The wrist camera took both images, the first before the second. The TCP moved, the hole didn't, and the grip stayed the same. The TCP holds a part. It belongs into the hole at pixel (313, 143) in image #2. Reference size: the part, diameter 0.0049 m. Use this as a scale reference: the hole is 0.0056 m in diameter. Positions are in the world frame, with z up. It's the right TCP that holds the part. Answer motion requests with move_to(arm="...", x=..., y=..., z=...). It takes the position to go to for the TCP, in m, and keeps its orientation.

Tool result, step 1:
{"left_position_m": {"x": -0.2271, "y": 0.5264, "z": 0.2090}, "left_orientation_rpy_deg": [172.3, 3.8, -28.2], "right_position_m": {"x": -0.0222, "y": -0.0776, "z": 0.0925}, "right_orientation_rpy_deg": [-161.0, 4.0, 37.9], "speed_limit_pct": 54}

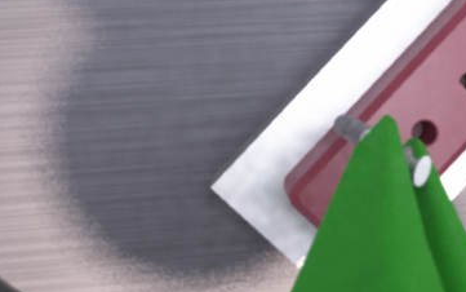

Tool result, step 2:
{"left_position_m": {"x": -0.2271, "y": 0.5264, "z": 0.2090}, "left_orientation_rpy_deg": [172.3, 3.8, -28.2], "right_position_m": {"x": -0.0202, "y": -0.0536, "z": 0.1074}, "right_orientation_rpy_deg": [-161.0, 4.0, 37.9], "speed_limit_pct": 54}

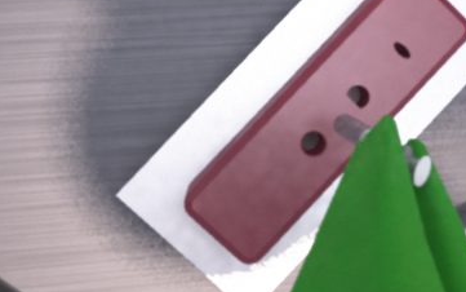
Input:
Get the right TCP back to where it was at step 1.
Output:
move_to(arm="right", x=-0.0222, y=-0.0776, z=0.0925)
